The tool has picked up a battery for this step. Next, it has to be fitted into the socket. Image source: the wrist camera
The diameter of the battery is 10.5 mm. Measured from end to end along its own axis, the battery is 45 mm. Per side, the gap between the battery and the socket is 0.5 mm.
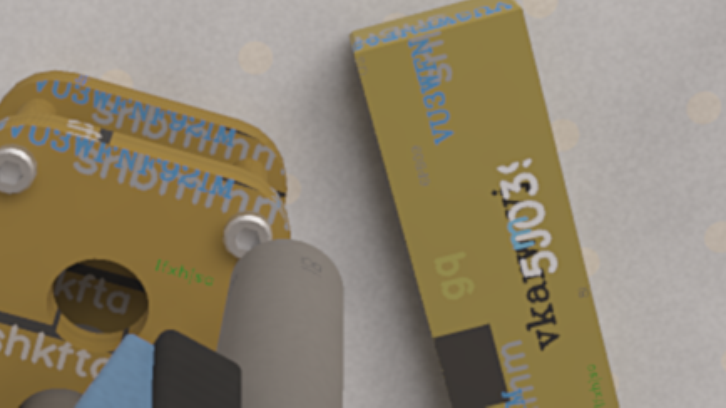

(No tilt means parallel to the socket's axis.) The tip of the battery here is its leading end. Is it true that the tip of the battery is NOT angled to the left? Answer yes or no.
yes

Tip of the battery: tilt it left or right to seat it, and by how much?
Left by 4°

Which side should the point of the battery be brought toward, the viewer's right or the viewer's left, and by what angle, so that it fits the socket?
The viewer's left, 4°

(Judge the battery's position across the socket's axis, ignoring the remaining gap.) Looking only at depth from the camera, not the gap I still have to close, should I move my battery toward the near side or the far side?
Toward the far side.

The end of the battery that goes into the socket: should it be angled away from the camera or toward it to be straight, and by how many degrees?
Away from the camera, 2°

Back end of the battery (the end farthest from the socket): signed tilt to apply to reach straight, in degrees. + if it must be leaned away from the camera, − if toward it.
-2°

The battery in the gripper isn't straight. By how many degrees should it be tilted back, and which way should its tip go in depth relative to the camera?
2°, tip away from the camera

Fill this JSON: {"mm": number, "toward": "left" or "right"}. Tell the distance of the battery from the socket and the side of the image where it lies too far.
{"mm": 18.6, "toward": "right"}

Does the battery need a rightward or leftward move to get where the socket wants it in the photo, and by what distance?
Leftward, 18.6 mm
